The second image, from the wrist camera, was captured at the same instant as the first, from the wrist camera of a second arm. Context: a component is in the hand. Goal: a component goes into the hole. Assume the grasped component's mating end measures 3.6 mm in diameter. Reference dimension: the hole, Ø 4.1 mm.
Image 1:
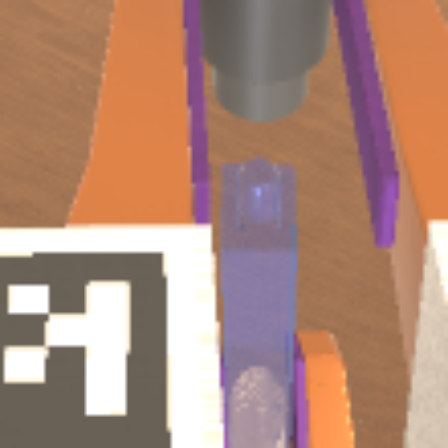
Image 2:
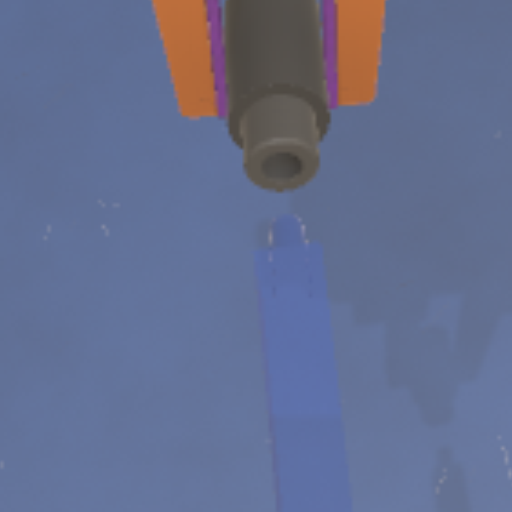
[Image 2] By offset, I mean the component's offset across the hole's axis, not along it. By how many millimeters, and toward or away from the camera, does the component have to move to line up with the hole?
1.4 mm away from the camera.

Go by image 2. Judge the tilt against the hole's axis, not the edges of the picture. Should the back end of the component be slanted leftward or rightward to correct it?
It should be slanted leftward.

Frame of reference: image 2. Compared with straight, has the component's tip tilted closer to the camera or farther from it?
Closer to the camera.

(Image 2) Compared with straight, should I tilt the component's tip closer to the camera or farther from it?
Farther from the camera.
